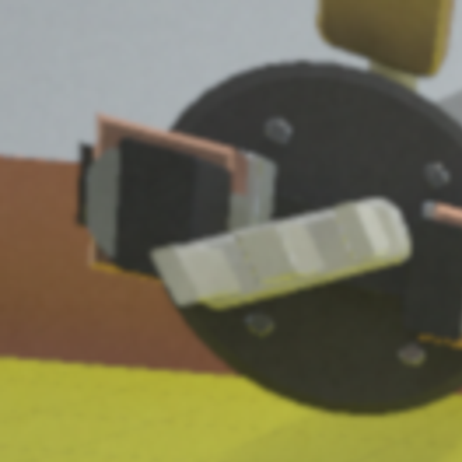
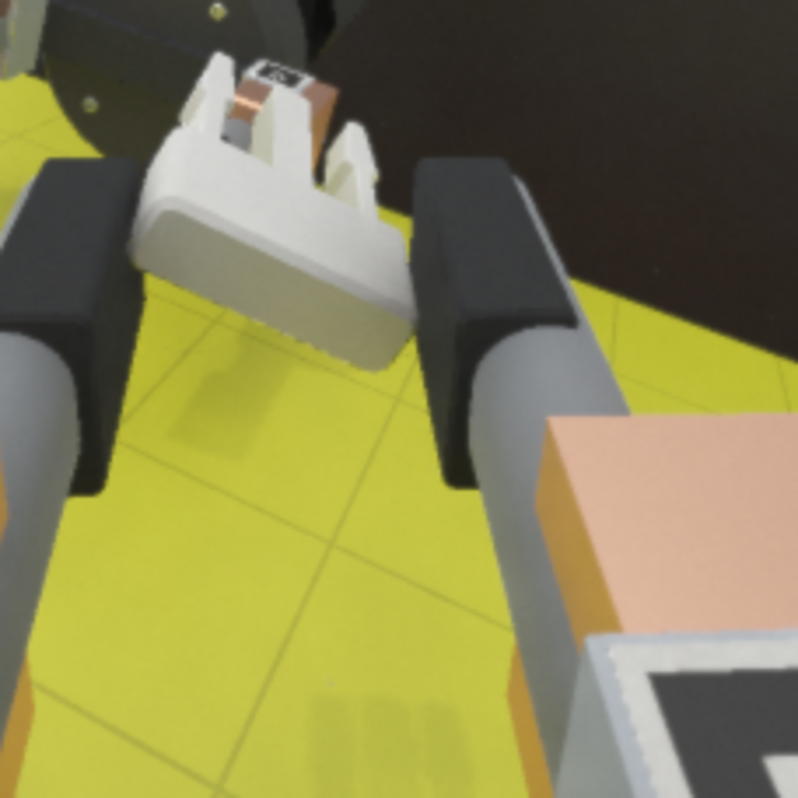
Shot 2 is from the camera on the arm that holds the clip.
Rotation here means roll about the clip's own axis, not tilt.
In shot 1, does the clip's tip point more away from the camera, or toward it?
toward
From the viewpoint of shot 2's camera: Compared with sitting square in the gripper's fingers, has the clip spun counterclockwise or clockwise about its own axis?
clockwise
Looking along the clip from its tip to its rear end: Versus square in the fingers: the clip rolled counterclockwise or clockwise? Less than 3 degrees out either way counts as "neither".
counterclockwise
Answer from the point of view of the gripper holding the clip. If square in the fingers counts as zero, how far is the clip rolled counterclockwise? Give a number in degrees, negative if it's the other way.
-29
